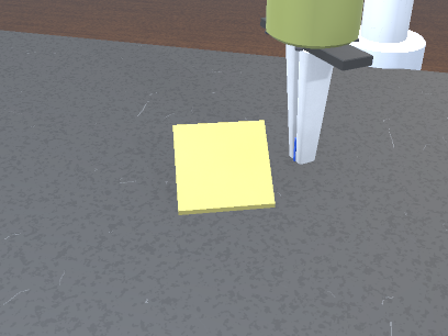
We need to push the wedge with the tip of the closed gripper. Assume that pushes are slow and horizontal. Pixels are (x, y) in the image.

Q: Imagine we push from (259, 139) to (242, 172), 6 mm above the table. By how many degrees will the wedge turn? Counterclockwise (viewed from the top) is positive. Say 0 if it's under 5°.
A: -31
